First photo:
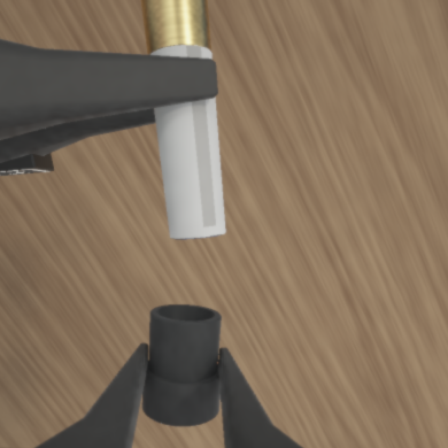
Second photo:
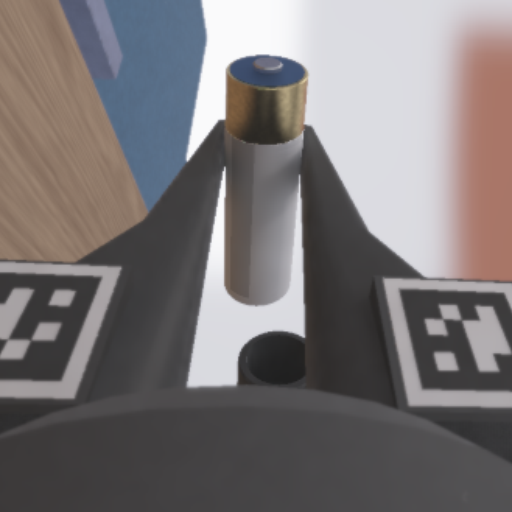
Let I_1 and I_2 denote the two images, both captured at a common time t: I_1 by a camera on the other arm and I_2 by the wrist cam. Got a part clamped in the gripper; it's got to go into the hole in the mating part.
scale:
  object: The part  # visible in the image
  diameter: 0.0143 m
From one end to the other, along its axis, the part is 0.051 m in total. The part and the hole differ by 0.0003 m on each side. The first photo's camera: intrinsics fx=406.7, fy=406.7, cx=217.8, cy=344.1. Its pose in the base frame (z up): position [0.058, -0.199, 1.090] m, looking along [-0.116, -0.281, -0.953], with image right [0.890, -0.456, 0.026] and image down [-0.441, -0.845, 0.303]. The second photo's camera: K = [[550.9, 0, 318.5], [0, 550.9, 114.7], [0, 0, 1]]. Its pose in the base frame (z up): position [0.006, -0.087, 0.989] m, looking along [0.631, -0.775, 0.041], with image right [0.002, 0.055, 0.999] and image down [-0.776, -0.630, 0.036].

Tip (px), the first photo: (198, 236)
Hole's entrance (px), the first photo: (186, 312)
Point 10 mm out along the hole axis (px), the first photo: (188, 273)
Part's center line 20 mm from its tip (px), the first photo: (189, 150)
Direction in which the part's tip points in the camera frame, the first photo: [0.09, 0.94, 0.34]
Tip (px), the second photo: (257, 281)
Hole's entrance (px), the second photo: (279, 358)
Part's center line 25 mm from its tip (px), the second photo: (261, 187)
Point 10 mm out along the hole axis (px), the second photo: (281, 321)
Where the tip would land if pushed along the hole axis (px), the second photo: (253, 351)
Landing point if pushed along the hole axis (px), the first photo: (193, 307)

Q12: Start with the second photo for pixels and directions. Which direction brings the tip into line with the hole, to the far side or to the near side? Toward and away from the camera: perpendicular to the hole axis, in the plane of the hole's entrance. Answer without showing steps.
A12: Near side

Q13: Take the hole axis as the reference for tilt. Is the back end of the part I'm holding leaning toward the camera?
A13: Yes.

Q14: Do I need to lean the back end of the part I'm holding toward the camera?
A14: No.

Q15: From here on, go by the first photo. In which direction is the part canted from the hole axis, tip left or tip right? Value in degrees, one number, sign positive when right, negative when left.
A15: 9
